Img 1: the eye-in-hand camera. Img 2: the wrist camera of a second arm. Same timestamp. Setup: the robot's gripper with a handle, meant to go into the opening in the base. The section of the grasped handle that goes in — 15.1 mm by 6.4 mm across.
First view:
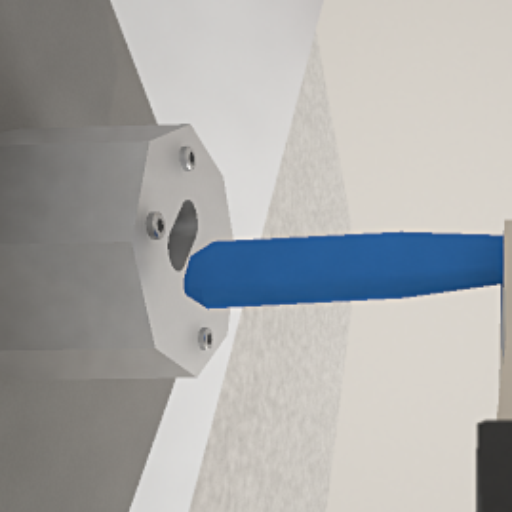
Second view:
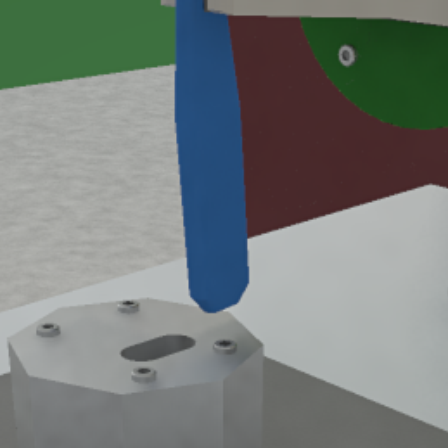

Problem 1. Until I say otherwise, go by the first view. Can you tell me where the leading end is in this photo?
(189, 275)
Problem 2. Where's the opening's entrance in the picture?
(183, 234)
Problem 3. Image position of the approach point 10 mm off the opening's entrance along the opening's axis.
(231, 233)
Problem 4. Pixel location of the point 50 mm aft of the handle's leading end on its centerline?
(458, 261)
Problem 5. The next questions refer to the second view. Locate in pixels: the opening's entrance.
(158, 347)
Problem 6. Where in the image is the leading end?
(221, 305)
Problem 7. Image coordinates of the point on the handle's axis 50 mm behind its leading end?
(204, 57)
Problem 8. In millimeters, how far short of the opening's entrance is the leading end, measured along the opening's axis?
6.2 mm
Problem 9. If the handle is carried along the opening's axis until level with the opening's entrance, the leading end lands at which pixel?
(221, 333)
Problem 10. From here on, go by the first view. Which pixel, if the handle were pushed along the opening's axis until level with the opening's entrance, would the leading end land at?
(156, 276)
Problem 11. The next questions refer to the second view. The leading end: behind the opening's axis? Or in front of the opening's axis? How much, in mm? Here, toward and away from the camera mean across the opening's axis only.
behind, 7.9 mm
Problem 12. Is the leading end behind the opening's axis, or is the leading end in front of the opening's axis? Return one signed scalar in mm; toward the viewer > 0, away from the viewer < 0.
-7.9
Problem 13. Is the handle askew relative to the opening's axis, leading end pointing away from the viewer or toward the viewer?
away
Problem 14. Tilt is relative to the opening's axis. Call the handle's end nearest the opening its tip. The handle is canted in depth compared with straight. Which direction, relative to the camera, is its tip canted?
Away from the camera
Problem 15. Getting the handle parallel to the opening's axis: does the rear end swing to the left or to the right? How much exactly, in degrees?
right, 3.8°
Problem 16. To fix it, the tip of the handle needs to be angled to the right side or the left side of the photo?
It needs to be angled to the left side.
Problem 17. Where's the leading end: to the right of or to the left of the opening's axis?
right
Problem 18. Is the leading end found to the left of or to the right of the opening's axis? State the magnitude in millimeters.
right, 13.2 mm
